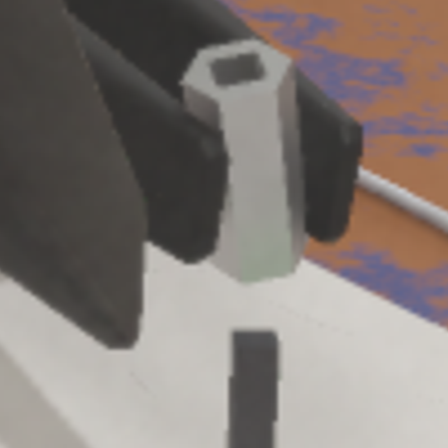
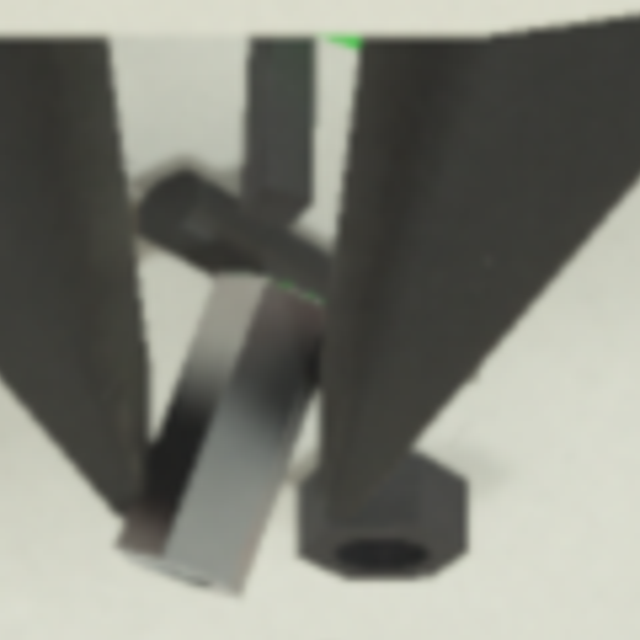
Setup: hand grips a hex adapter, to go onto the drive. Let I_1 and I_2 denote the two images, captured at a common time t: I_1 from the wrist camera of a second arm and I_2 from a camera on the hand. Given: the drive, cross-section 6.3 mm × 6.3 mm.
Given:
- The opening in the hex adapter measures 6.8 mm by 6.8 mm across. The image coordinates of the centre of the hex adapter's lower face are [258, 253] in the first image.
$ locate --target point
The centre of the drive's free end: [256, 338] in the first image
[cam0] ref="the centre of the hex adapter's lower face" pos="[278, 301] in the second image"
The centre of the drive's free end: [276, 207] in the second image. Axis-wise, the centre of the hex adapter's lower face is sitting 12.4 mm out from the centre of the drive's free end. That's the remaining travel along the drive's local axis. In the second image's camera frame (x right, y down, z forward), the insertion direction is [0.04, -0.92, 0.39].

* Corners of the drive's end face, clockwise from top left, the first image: [231, 329], [274, 328], [281, 346], [236, 347]
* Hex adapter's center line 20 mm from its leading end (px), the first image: [245, 138]
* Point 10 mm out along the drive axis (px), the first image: [259, 272]
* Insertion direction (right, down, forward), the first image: [-0.09, 0.92, 0.38]
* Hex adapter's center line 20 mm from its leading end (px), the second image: [214, 475]
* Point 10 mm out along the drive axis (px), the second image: [273, 287]
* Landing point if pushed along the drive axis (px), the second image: [282, 201]
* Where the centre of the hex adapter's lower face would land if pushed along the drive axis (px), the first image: [254, 333]
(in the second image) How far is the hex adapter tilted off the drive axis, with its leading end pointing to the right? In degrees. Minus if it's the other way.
17
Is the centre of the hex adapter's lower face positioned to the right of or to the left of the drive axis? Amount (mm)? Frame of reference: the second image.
Right, 1 mm
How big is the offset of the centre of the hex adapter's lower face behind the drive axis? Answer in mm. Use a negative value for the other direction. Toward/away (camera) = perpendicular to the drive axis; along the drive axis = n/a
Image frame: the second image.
-1
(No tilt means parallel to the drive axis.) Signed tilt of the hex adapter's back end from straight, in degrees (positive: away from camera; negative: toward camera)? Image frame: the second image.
+12°
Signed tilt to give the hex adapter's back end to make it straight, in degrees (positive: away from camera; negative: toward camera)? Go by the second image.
-12°
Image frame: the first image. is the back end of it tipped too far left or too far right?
left
